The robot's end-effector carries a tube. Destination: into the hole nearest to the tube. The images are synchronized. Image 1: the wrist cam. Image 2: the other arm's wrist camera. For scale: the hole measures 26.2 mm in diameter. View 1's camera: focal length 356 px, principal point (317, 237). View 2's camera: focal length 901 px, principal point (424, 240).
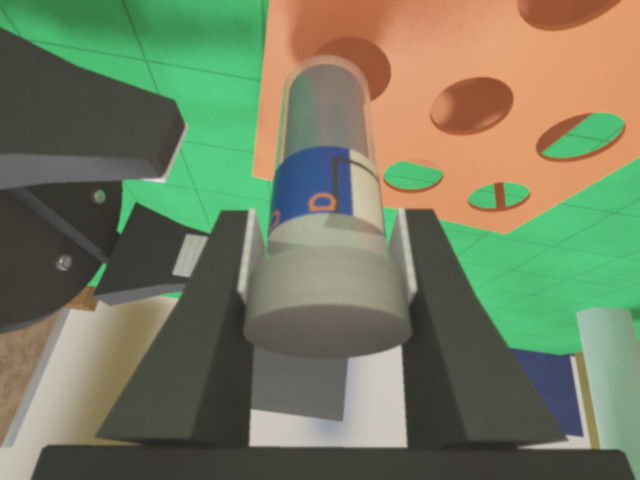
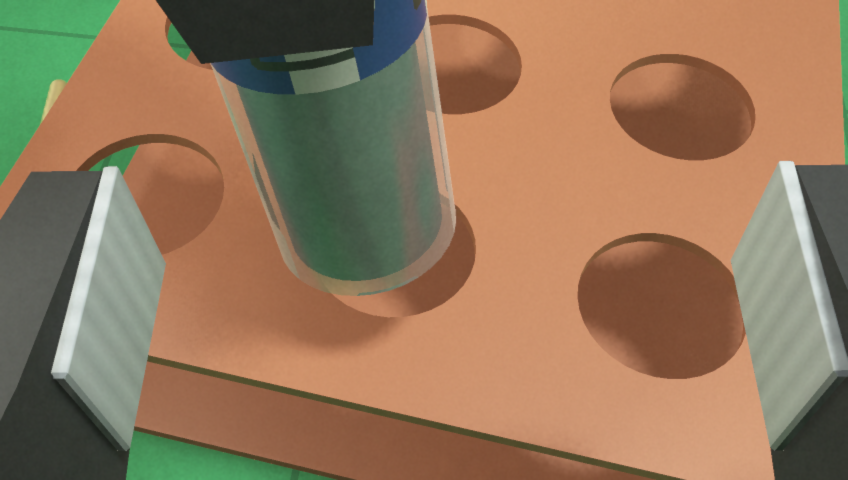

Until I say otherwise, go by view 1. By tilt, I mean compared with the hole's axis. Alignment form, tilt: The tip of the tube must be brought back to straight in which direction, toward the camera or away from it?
The tip must be brought back 8.6° toward the camera.
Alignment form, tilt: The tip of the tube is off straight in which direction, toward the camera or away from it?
The tip is off straight by 8.6° away from the camera.
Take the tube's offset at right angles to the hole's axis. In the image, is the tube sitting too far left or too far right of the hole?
Left
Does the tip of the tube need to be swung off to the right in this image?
Yes.
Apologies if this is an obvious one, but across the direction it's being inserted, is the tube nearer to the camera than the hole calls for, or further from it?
nearer
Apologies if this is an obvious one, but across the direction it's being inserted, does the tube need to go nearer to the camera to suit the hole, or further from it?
further
